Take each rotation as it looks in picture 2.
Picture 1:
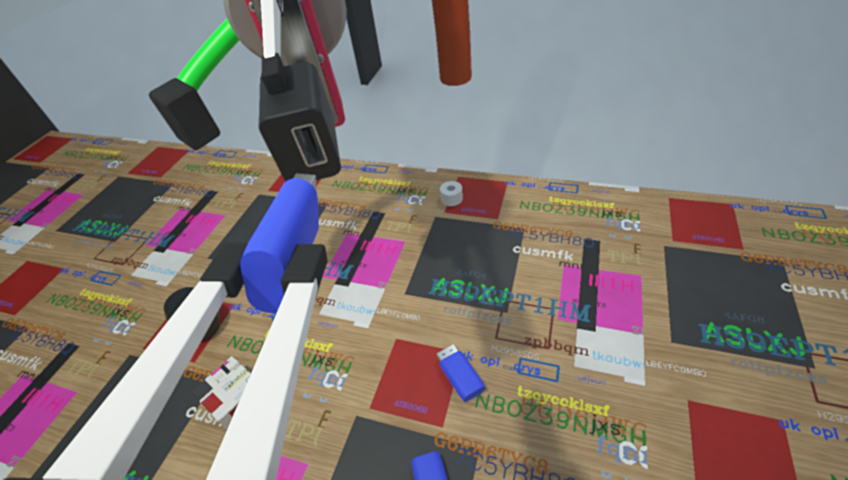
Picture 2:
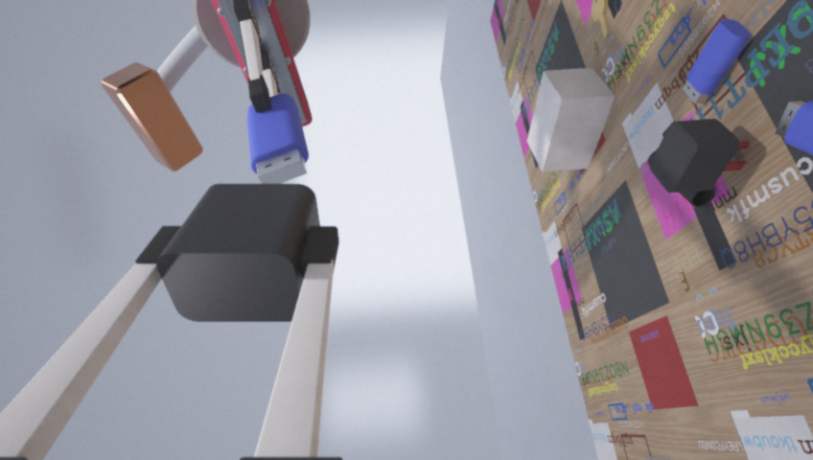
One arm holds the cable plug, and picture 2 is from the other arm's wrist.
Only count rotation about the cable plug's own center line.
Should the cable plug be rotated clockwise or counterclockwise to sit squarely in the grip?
Clockwise

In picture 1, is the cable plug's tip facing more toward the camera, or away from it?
Away

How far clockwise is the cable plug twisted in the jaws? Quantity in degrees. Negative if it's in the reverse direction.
-5
